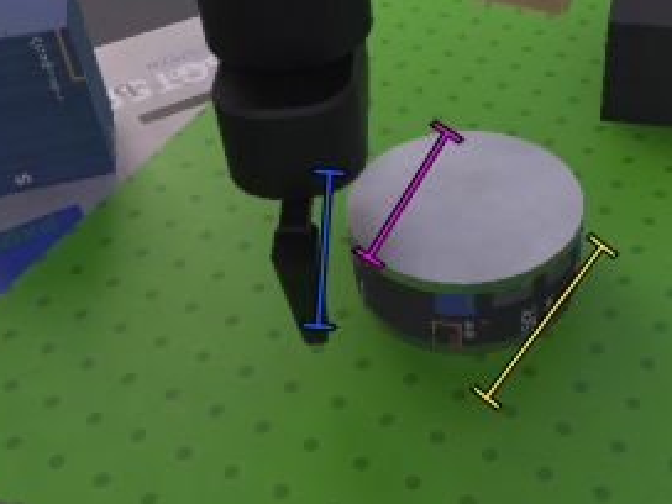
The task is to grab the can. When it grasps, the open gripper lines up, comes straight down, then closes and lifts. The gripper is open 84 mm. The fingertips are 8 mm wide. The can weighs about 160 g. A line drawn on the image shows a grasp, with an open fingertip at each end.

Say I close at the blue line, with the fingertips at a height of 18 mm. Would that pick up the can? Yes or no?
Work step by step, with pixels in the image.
Open fingertips: [329, 172] and [318, 326]
Way in: clear.
Between the pads: nothing. They close 6 mm to the side of it.
Answer: No
